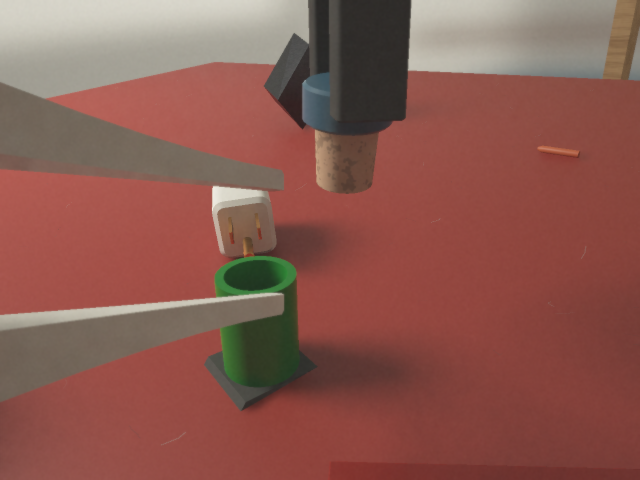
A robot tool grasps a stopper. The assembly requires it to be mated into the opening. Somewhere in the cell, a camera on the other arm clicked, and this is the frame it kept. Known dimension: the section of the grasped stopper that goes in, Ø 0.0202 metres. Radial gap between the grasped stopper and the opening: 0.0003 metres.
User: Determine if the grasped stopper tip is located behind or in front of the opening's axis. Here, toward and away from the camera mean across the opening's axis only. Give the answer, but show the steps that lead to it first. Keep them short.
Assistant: Tip at (344, 181), opening at (255, 274)
Gap along the axis ≈ 26.4 mm
Pushed straight in, it lands at (343, 251)
Its miss has a component of 20.3 px away from the viewer
Scale that way ≈ 1.35 px/mm
Offset = 20.3 / 1.35 = 15.0 mm
=> behind
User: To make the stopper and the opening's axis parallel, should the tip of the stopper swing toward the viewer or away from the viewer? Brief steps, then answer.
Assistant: If it were straight, the stopper would be seen about 72° from end-on
It's seen about 65° from end-on
Its back end leans 72 - 65 = 7° toward the viewer, so its tip points away from the viewer
=> toward
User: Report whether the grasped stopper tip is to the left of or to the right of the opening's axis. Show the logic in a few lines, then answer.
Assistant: Tip at (344, 181), opening at (255, 274)
Gap along the axis ≈ 26.4 mm
Pushed straight in, it lands at (343, 251)
Its miss has a component of 88.1 px to the right
Scale that way ≈ 2.9 px/mm
Offset = 88.1 / 2.9 = 30.4 mm
=> right
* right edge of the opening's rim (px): (287, 273)
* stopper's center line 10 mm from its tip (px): (345, 153)
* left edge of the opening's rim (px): (223, 275)
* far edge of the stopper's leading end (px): (342, 170)
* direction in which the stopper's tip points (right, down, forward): [-0.03, 0.85, 0.53]
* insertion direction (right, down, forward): [0.00, 0.90, 0.43]
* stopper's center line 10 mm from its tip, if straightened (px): (344, 152)
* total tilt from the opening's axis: 7 degrees
